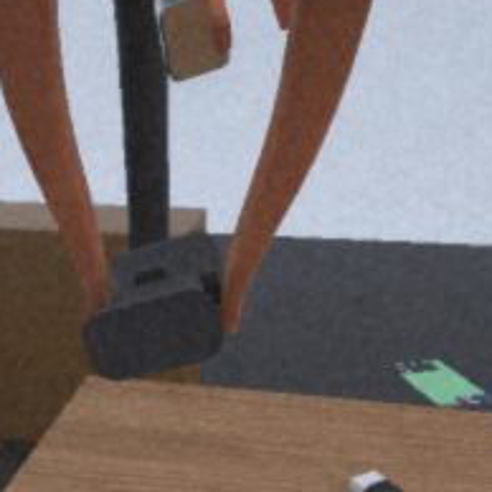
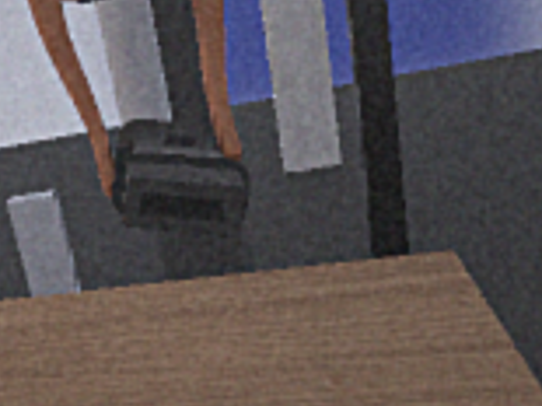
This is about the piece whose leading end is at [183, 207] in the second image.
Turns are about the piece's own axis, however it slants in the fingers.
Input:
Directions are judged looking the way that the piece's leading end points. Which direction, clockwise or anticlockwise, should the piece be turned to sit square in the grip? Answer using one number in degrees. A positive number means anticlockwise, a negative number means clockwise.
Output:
-18.9
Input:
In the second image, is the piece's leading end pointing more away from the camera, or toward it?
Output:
toward
